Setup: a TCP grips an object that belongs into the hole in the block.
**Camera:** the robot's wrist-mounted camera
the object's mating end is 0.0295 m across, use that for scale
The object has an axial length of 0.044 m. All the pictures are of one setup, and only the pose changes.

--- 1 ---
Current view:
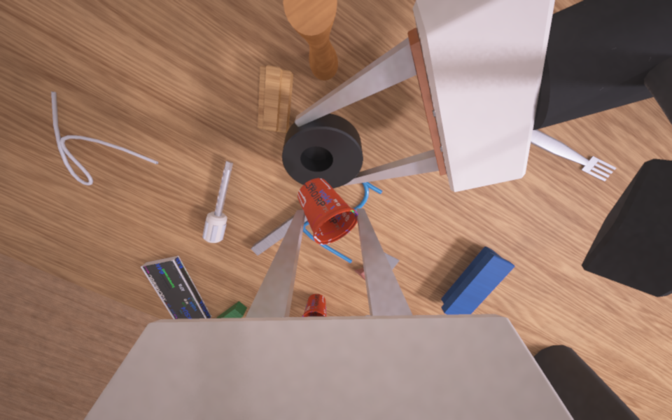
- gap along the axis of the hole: 0.0355 m

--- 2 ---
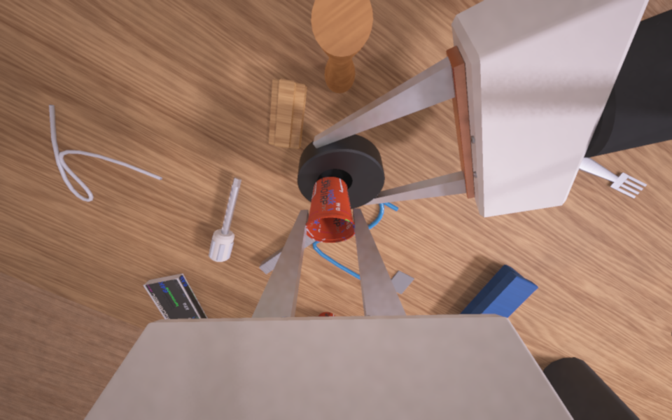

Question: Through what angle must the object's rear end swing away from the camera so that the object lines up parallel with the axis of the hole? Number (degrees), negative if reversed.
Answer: -1
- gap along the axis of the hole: 0.0043 m

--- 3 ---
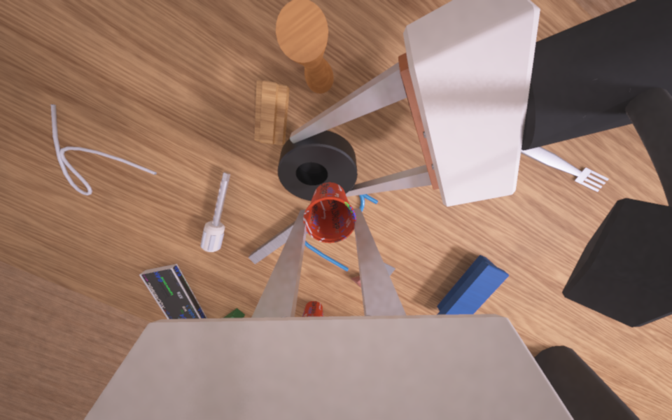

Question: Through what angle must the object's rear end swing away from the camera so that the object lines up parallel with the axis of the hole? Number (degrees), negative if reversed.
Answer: 25
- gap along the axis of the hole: 0.0252 m

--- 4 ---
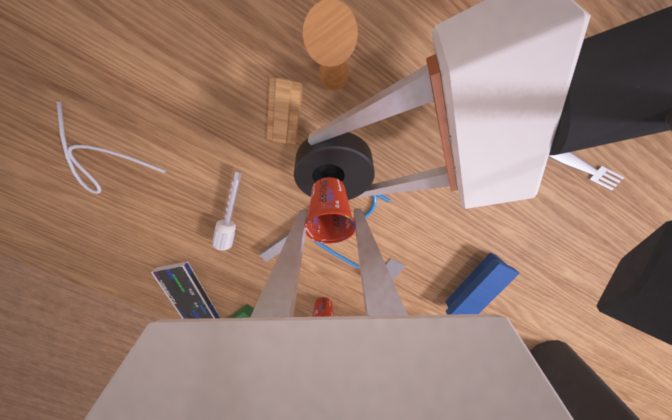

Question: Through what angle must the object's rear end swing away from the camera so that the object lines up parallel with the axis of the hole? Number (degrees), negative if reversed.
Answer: 6
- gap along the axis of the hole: 0.0201 m

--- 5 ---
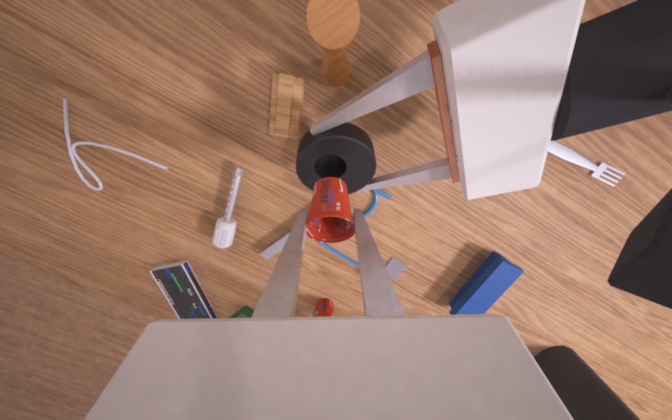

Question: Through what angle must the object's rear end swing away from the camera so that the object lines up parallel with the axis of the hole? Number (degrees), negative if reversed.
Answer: 0
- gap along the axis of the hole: 0.0272 m
